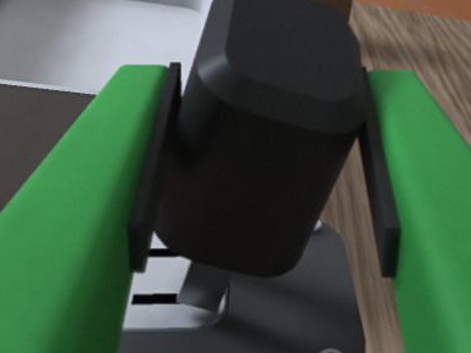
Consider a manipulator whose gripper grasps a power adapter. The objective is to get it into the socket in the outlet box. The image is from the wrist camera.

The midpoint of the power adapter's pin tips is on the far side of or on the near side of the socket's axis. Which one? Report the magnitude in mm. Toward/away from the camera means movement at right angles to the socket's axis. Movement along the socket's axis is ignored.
Near side, 3.8 mm

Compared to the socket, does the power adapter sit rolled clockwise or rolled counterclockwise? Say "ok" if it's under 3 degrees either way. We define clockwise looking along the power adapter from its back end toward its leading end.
ok

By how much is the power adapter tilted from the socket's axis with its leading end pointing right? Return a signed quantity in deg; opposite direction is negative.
-15

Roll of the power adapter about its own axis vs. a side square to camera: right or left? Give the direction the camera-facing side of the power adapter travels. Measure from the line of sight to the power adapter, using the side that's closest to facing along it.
Right

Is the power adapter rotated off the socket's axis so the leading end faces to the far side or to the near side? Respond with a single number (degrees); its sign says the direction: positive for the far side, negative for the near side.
16

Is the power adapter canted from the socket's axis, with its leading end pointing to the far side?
Yes

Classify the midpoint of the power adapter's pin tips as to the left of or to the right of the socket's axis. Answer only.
Right

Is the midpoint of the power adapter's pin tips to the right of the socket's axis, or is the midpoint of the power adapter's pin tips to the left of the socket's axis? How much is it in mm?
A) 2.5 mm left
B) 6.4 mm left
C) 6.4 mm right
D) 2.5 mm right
C

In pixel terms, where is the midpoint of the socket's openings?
(160,274)

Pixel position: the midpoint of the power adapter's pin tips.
(201,272)

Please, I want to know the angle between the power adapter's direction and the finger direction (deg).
85 degrees

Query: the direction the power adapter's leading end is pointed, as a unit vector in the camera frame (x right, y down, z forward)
[-0.30, 0.83, 0.48]

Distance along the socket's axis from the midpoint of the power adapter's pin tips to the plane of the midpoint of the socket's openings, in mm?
2.5 mm

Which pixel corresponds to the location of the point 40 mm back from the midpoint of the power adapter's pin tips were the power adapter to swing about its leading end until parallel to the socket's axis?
(199,28)

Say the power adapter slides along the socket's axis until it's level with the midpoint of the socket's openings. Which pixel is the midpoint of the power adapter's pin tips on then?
(201,286)
